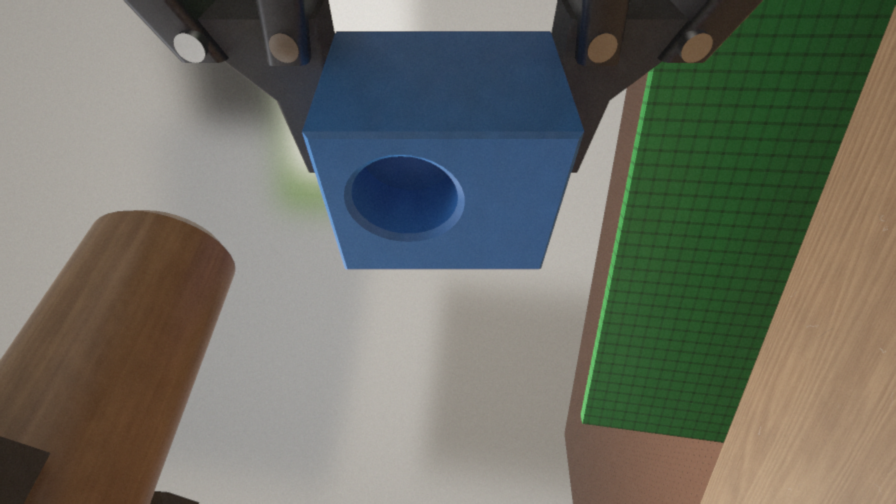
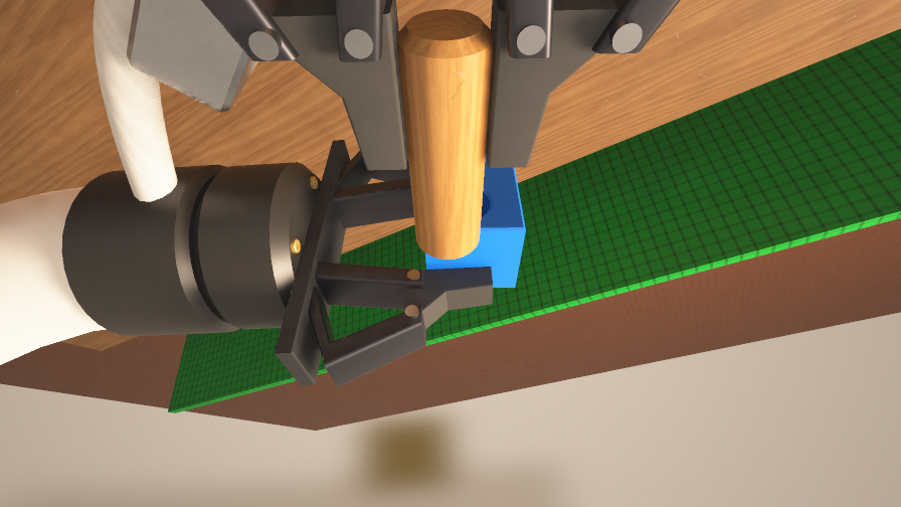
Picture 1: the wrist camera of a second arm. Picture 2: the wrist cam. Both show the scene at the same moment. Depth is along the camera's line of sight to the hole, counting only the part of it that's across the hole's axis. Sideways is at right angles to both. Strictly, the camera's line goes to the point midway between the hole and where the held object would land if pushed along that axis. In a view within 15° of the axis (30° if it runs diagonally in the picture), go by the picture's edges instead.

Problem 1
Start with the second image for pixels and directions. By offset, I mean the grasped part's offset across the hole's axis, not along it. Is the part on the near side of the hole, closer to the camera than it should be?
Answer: Yes
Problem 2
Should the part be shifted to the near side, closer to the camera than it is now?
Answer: No
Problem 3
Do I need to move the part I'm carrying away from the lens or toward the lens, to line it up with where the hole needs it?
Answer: I need to move it away from the lens.
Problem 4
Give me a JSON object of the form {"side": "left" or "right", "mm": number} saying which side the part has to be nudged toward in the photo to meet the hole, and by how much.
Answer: {"side": "right", "mm": 4.9}
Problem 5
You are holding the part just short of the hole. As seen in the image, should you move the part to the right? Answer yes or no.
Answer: Yes
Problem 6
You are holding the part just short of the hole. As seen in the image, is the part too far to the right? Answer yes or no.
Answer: No
